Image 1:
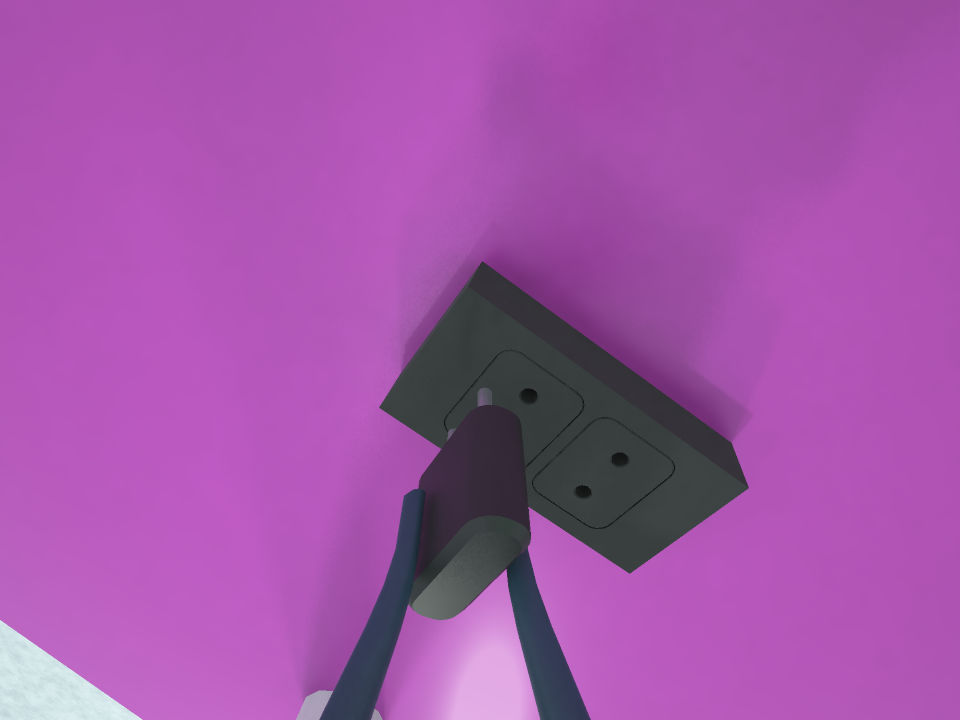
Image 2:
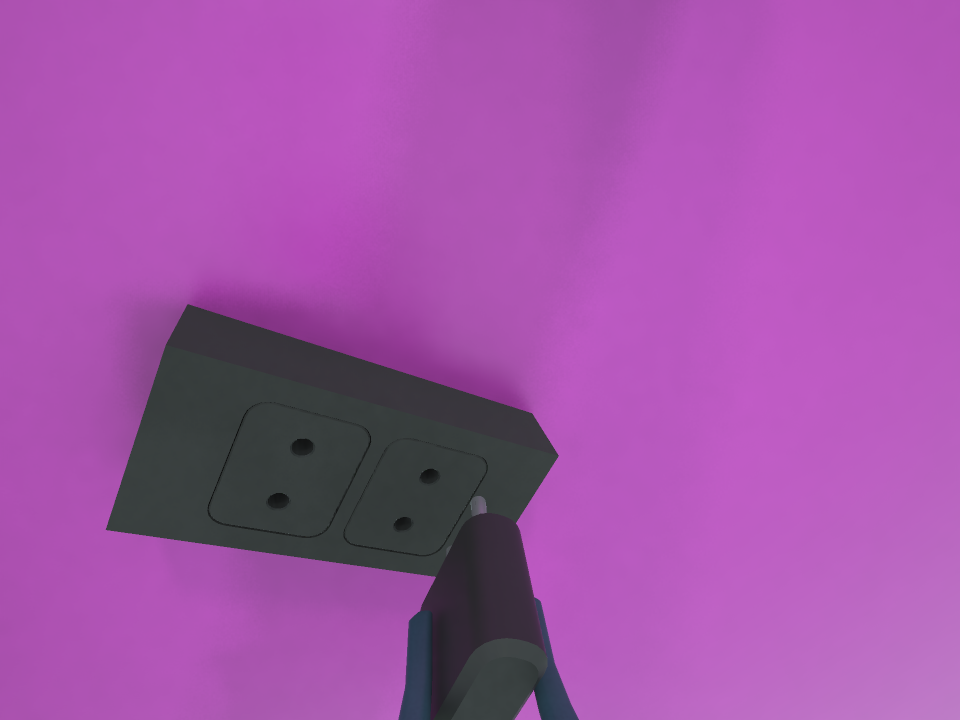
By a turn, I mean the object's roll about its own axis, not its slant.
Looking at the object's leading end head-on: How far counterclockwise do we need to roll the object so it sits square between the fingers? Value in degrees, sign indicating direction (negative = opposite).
-30
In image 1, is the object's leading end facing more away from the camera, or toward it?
Away
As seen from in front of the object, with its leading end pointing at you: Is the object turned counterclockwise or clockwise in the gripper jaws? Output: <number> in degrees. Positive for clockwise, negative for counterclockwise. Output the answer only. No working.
-30
